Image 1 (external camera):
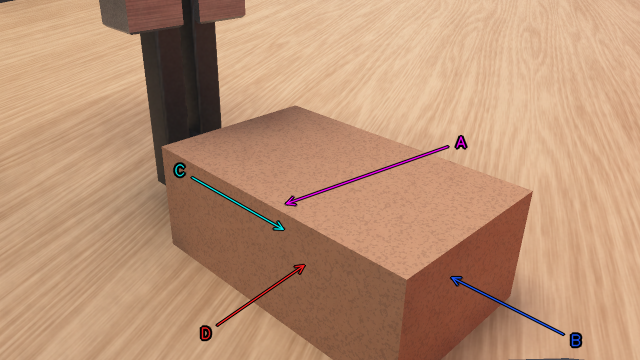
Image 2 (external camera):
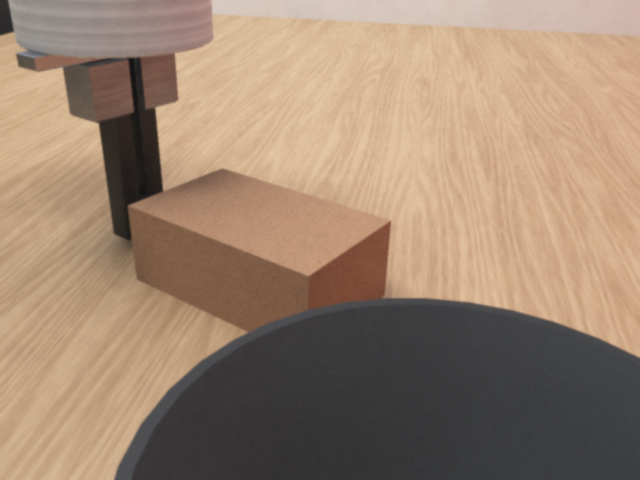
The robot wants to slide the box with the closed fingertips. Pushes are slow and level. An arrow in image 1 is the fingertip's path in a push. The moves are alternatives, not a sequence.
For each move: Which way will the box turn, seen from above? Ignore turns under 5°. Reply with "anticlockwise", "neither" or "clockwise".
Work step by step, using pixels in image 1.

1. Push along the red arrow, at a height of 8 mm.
Center of mass: (333, 220)
Path: (217, 325) to (303, 265)
Looking along the push, its line passes 1 mm left of the center of mass.
That leaves almost no lever to turn it.
Answer: neither

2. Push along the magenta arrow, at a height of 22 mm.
Center of mass: (333, 220)
Path: (447, 146) to (286, 203)
Looking along the push, its line passes 11 mm right of the center of mass.
Pushing on the right turns it counterclockwise.
Answer: anticlockwise
